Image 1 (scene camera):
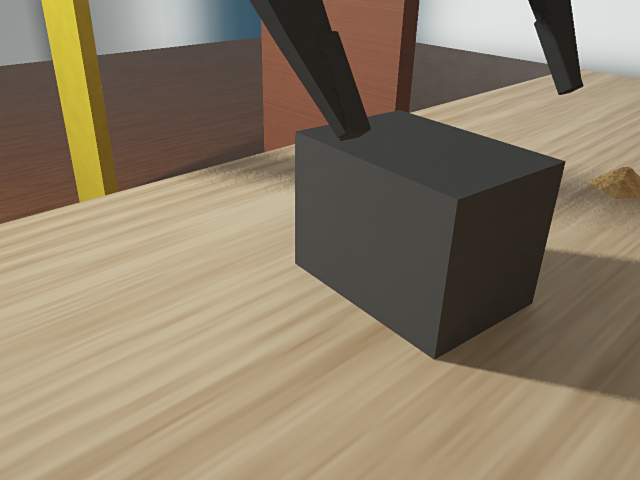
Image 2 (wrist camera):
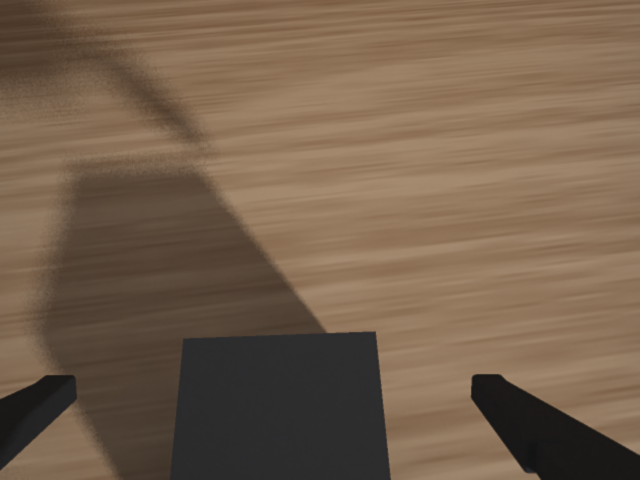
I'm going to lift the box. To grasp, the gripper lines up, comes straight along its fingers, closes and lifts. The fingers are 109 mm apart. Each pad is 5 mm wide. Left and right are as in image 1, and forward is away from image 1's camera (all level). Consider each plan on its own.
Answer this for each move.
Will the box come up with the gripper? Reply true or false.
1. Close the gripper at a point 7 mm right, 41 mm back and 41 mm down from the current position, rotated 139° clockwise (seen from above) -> false
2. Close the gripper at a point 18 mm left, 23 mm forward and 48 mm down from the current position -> true
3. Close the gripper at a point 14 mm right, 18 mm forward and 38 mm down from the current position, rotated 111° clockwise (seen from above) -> false
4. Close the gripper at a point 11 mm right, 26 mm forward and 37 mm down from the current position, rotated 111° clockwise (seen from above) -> false
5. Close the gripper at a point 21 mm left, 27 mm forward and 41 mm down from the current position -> true
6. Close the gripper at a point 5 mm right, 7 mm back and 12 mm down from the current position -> false
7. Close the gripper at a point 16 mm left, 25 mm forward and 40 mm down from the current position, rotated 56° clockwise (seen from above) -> false
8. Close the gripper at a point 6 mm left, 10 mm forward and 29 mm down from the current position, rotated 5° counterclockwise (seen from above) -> true
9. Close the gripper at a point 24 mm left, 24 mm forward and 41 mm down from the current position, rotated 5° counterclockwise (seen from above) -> true
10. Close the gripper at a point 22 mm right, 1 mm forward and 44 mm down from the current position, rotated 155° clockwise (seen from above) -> false
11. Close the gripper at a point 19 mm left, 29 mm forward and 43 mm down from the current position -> true
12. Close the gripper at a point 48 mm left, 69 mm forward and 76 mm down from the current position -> false
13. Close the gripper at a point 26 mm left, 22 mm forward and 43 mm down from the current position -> true
